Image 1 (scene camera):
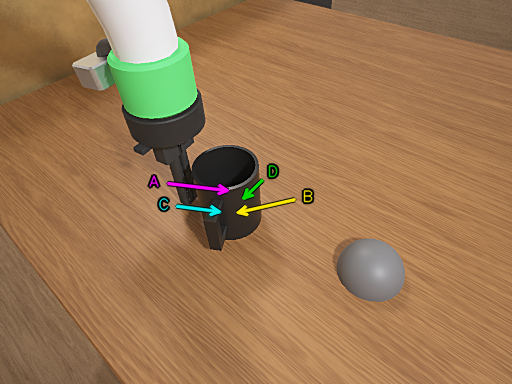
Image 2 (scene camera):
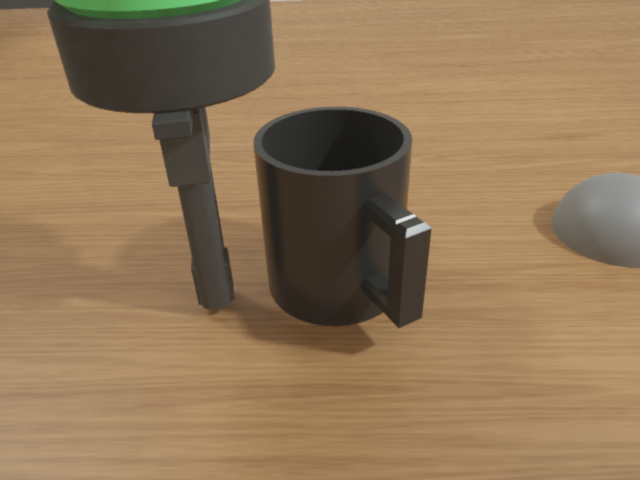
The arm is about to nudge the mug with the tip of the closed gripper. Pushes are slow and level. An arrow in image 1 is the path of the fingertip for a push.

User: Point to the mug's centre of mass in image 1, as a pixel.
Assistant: [228, 200]
